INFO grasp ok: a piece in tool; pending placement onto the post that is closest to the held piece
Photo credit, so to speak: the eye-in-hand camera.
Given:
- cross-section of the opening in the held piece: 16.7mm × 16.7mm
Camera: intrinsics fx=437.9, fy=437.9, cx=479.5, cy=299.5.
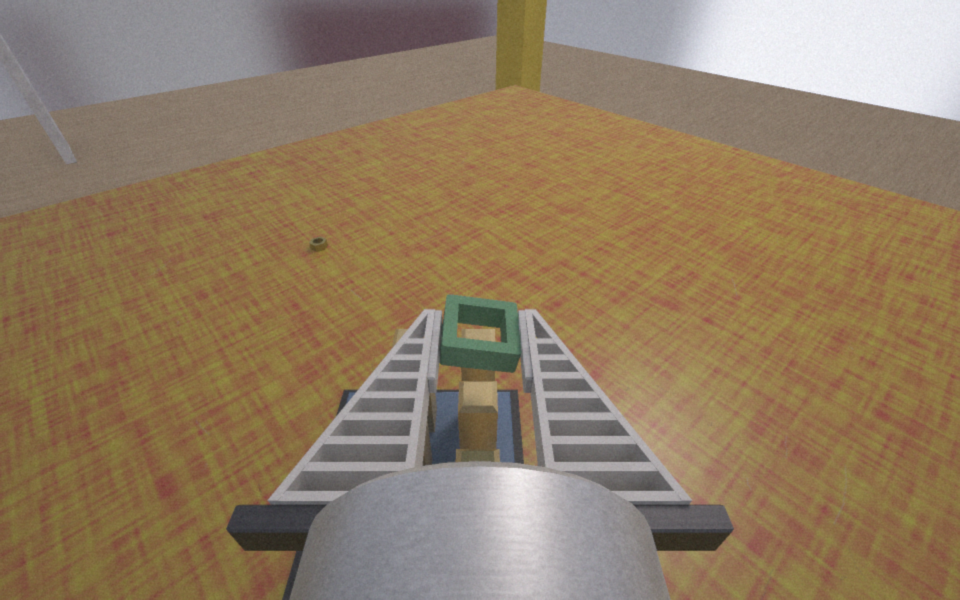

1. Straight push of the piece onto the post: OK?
No. Tilt the piece's top 9° left, pivoting on its leading end. Then slide it straight on.

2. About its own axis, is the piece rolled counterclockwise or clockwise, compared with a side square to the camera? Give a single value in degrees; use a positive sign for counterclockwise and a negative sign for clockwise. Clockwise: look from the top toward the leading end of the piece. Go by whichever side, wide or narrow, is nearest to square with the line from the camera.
9
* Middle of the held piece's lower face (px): [477, 341]
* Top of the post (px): [477, 393]
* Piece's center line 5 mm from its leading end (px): [480, 331]
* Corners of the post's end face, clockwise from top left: [463, 381], [492, 381], [492, 405], [463, 405]
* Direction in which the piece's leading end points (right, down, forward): [-0.16, 0.75, 0.64]
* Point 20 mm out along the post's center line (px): [477, 359]
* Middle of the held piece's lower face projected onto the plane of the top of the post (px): [477, 392]
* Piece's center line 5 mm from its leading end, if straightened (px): [477, 331]
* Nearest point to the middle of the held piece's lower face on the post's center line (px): [477, 342]
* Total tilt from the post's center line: 9°
